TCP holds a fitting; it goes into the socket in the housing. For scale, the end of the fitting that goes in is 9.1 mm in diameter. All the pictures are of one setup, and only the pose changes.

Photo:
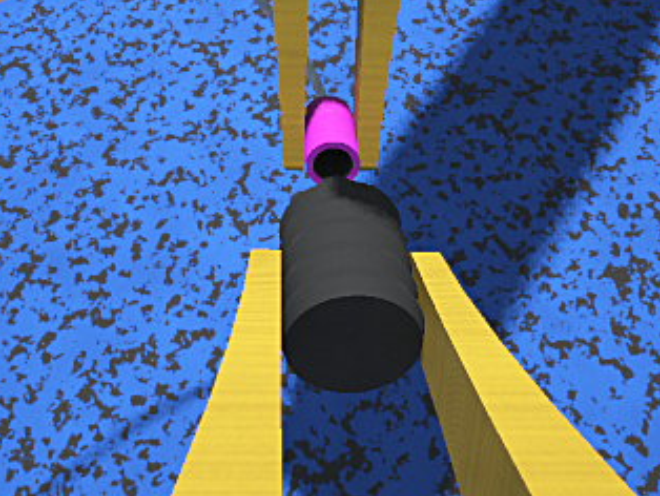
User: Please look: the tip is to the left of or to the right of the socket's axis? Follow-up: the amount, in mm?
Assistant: 0.0 mm
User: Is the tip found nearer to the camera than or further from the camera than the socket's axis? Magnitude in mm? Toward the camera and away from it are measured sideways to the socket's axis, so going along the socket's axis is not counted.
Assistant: 0.0 mm
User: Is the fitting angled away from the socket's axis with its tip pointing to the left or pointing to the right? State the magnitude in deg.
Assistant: 0 deg
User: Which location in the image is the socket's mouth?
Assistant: [332, 165]

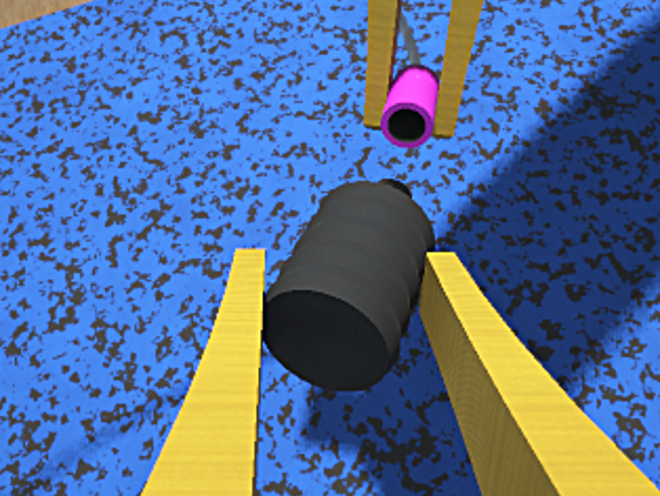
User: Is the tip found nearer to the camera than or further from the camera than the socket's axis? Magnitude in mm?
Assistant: further, 4.0 mm
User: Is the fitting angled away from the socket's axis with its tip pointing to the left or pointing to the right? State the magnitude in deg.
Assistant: right, 7 deg
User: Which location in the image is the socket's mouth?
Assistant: [406, 125]

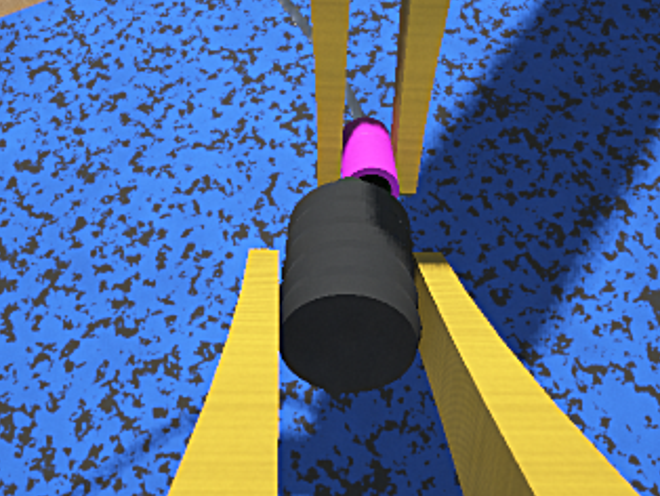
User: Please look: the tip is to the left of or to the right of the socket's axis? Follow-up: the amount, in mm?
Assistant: left, 4.7 mm
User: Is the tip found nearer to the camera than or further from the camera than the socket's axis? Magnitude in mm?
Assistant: nearer, 1.8 mm
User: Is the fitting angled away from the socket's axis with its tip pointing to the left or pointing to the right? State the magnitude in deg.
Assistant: right, 3 deg
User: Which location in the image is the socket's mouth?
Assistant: [370, 191]

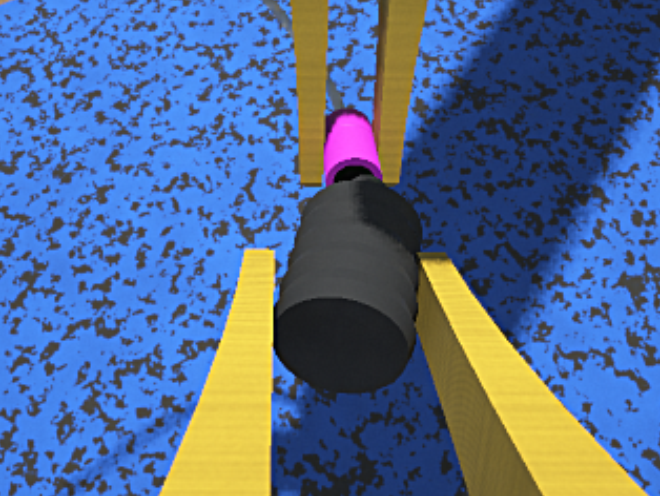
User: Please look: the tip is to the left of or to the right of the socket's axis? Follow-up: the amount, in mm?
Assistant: right, 2.7 mm
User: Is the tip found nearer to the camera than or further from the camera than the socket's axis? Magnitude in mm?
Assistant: further, 0.6 mm
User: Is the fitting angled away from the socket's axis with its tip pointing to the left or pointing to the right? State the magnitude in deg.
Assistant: right, 12 deg
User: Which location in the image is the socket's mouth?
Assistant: [354, 182]

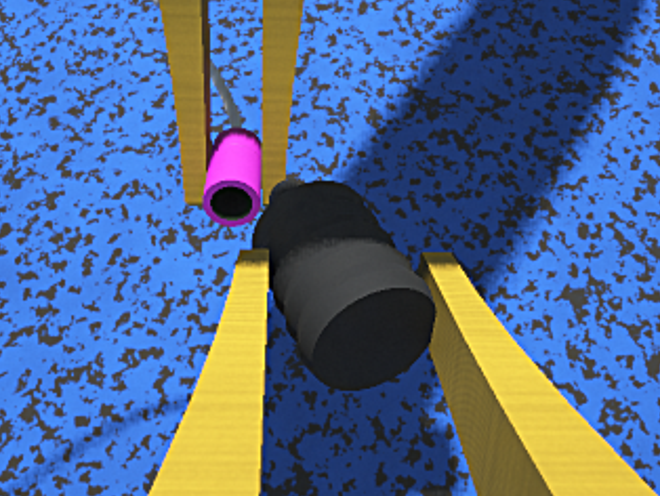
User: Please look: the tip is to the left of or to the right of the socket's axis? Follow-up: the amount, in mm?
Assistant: right, 12.3 mm
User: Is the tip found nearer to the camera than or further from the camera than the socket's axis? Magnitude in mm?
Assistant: nearer, 5.0 mm
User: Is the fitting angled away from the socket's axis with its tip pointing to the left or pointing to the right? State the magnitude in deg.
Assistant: left, 19 deg
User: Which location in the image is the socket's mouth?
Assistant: [231, 203]
